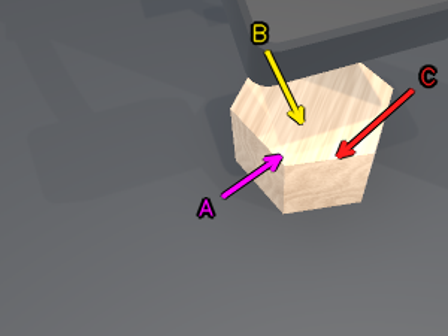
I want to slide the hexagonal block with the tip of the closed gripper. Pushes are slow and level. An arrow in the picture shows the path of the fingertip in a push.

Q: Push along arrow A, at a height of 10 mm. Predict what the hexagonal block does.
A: It slides along with almost no turn.
